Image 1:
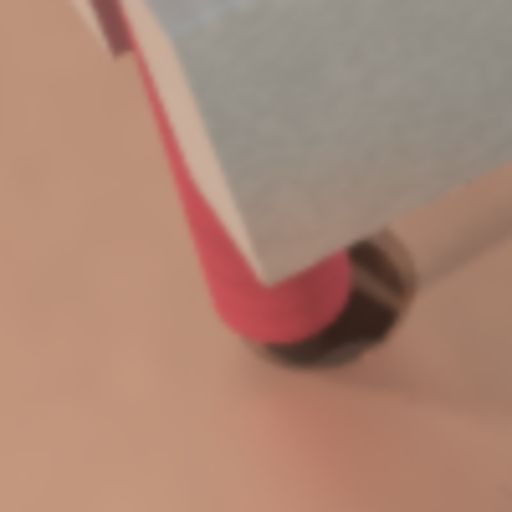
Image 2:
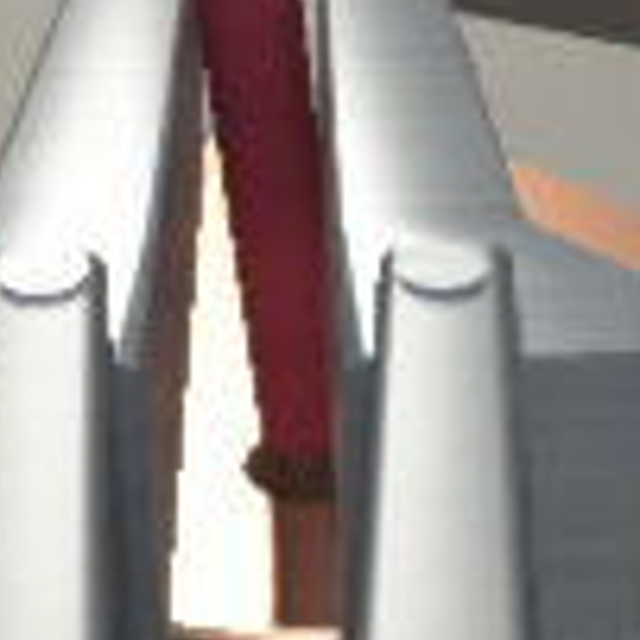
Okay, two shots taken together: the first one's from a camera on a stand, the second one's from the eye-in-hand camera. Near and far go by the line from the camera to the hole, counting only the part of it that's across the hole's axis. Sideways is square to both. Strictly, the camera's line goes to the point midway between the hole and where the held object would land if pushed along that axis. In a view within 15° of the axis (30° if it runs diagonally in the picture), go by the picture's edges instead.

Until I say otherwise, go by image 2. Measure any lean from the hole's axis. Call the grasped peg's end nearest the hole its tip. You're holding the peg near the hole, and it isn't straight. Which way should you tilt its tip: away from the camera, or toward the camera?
toward

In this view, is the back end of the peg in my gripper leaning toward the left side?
Yes

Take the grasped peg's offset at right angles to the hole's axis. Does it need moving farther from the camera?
No.
